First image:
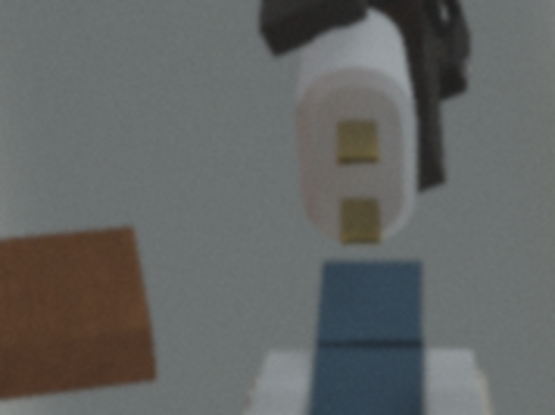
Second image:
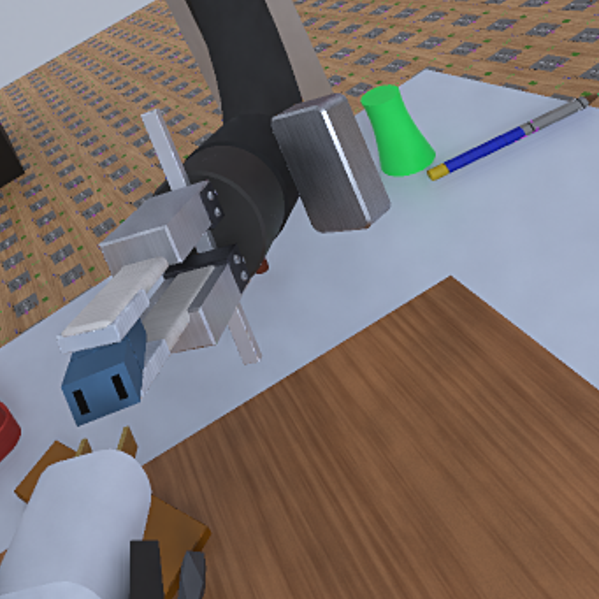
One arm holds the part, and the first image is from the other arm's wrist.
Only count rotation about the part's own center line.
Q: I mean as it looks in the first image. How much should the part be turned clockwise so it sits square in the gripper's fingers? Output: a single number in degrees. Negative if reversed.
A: -24
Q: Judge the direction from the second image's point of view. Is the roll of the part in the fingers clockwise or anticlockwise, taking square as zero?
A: anticlockwise
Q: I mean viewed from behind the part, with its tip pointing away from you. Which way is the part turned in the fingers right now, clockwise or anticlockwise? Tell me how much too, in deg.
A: anticlockwise, 24°
